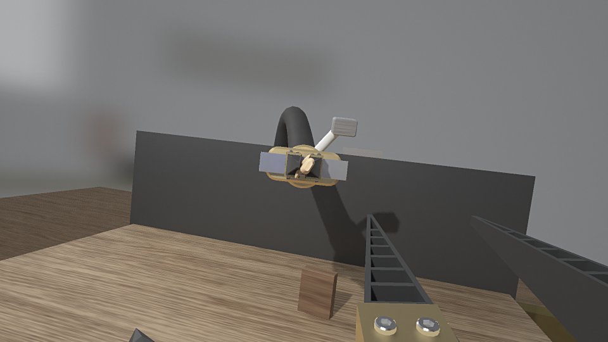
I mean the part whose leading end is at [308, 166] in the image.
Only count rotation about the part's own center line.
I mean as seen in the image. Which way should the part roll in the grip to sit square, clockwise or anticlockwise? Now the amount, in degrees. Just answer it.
26° anticlockwise
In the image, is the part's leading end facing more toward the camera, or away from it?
Toward
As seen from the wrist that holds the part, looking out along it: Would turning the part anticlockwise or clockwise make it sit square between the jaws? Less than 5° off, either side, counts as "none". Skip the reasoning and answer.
Clockwise
